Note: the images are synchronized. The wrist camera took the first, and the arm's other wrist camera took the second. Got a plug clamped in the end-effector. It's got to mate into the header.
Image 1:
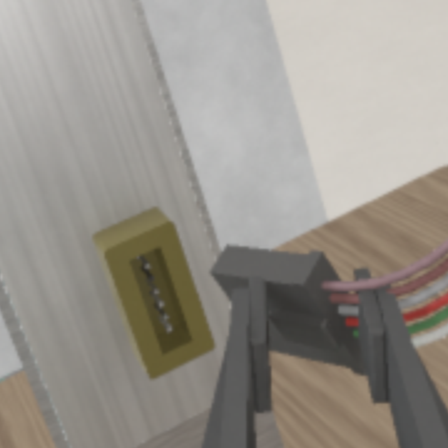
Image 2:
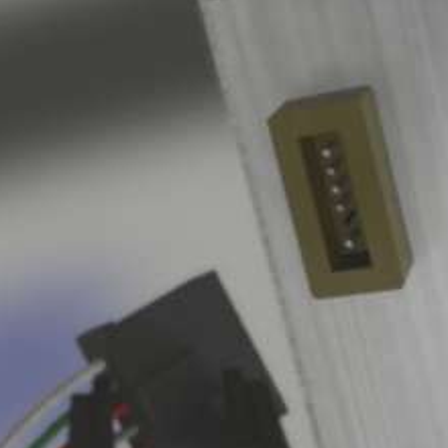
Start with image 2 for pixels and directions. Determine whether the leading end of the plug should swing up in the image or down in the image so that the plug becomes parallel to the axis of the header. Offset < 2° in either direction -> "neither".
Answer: Down

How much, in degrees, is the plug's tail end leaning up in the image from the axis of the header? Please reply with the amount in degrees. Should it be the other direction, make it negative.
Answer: -8.5

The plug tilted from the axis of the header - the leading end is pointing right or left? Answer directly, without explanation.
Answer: Right

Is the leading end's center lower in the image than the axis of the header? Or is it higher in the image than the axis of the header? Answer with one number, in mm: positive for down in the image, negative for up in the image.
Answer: +9.5

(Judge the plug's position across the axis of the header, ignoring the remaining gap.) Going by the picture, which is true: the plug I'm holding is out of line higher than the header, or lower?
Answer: lower

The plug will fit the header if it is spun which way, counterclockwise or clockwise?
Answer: clockwise

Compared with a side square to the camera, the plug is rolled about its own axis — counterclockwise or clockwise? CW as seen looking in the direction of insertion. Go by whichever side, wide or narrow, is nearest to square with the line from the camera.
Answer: Clockwise
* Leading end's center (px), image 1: (246, 298)
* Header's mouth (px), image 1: (161, 301)
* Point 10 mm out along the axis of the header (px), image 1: (181, 325)
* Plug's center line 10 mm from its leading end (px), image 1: (300, 307)
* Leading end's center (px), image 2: (240, 343)
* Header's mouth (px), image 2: (335, 202)
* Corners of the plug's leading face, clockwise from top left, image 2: (191, 277), (216, 267), (291, 410), (264, 417)
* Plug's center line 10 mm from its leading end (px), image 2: (179, 383)
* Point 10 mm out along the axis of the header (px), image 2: (317, 228)
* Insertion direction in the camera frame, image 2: [0.37, -0.26, 0.89]
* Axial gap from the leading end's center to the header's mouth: 24.4 mm
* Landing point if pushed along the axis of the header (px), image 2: (292, 265)
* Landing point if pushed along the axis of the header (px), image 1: (190, 242)
